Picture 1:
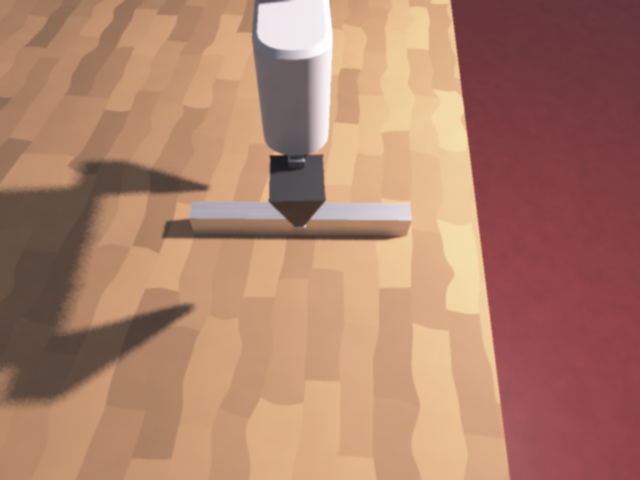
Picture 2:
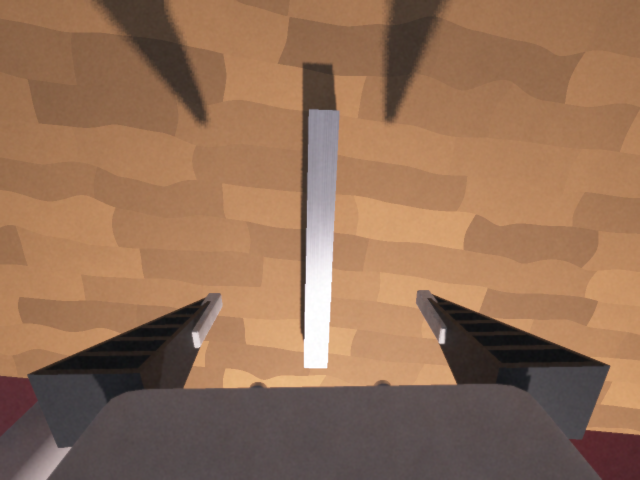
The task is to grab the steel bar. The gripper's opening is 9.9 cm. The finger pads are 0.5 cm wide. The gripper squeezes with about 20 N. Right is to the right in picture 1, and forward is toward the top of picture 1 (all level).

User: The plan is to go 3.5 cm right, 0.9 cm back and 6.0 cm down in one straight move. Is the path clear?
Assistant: Yes
